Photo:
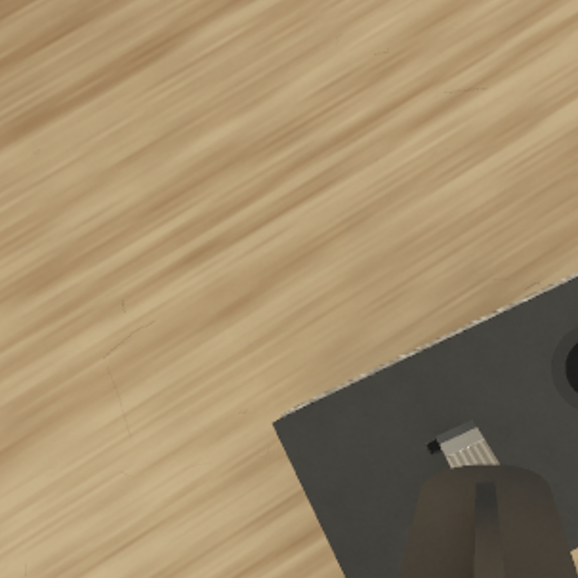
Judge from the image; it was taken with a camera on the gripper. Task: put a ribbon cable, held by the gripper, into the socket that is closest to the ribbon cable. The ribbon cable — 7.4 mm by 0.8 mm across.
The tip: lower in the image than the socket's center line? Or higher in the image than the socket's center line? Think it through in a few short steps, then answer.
Tip at x=454, y=429, socket at x=450, y=439
Gap along the axis ≈ 0.4 mm
Pushed straight in, it lands at x=454, y=429
Its miss has a component of 9.5 px toward the top of the picture
Scale that way ≈ 5.42 px/mm
Offset = 9.5 / 5.42 = 1.8 mm
Final answer: Higher

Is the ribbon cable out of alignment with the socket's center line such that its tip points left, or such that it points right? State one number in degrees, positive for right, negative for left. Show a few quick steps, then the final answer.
Tip at x=454, y=429
10 mm back along its center line: x=466, y=449
If it were straight, that would be at x=457, y=434
The difference has a component of 8.8 px right
At about 5.68 px/mm, that's 8.8 / 5.68 = 1.5 mm
Its tail end leans asin(1.5 / 10) = 9° that way, so its tip points left
Final answer: -9

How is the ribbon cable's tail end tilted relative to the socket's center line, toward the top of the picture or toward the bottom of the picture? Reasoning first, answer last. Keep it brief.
Tip at x=454, y=429
10 mm back along its center line: x=466, y=449
If it were straight, that would be at x=457, y=434
The difference has a component of 16.0 px toward the bottom of the picture
At about 5.7 px/mm, that's 16.0 / 5.7 = 2.8 mm
Its tail end leans asin(2.8 / 10) = 16° that way, so its tip points toward the top of the picture
Final answer: Down

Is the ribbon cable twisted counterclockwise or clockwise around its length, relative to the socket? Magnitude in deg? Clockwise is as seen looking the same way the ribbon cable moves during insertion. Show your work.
Across its tip, its midline runs from x=436, y=438 to x=473, y=421
Matched to the socket, that would run from x=436, y=438 to x=472, y=420
So it's rolled about 2° clockwise
Final answer: Clockwise, 2 degrees

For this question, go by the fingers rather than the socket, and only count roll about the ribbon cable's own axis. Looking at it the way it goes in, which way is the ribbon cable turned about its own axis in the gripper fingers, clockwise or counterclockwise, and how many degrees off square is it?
21° counterclockwise

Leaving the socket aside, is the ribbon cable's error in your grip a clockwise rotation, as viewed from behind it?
No
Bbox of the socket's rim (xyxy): [426, 423, 473, 454]
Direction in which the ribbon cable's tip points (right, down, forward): [-0.26, -0.24, 0.94]
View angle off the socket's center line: 5 degrees
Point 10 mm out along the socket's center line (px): x=452, y=444
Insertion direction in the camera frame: [-0.11, 0.04, 0.99]
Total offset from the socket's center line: 1.9 mm
